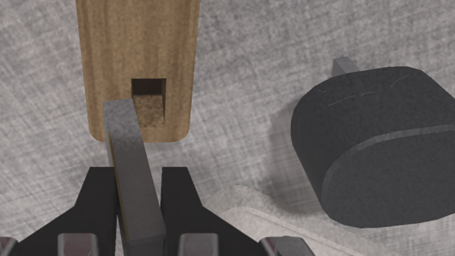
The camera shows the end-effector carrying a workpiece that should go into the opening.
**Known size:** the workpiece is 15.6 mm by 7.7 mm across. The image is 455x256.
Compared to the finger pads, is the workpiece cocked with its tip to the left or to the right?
left

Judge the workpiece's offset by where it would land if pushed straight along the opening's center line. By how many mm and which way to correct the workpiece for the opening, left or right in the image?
8.4 mm right

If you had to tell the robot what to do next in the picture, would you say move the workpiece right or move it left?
I'd say move it right.

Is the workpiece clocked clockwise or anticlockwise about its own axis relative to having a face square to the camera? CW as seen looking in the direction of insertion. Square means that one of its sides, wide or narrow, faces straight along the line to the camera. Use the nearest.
clockwise

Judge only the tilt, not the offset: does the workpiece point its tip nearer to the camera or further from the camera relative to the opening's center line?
nearer

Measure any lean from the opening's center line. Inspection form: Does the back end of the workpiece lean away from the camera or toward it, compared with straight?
The back end leans 7° away from the camera.

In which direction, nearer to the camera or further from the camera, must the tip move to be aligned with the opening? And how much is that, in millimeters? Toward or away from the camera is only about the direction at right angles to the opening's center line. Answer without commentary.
nearer, 2.7 mm

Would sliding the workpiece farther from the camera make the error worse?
Yes

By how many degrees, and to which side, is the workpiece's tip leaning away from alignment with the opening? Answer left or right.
11 degrees, left

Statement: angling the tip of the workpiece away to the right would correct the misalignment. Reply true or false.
true
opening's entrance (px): [148, 104]
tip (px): [117, 118]
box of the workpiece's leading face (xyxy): [104, 98, 129, 136]
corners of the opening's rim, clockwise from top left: [131, 78], [166, 78], [164, 127], [132, 127]
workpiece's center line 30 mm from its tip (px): [138, 220]
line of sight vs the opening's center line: 39 degrees
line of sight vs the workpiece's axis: 48 degrees
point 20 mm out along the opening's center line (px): [150, 157]
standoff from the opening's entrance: 3.1 mm
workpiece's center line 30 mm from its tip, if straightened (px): [111, 212]
